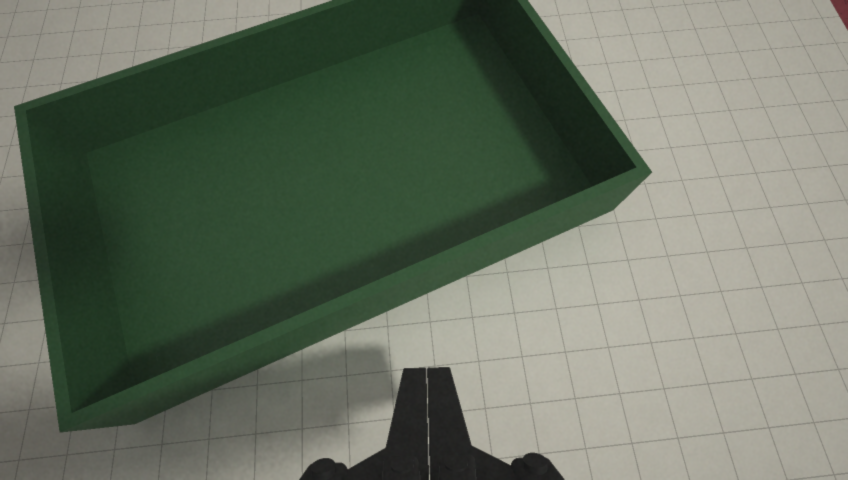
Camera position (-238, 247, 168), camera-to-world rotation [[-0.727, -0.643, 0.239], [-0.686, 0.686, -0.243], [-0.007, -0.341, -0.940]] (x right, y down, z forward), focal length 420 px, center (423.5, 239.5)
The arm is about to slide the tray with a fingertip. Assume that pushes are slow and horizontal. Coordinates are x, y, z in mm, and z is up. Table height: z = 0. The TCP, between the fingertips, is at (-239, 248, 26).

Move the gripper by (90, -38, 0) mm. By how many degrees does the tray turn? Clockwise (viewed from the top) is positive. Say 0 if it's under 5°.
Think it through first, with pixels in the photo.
The push goes from (427, 396) to (325, 150).
In the photo, it goes mostly up.
The center of mass is at (334, 169). Projected to the push's height, it's at (325, 148).
The push's line passes through the center of mass.
Pushing up, through the center of mass, slides it with almost no turn.
Answer: 0
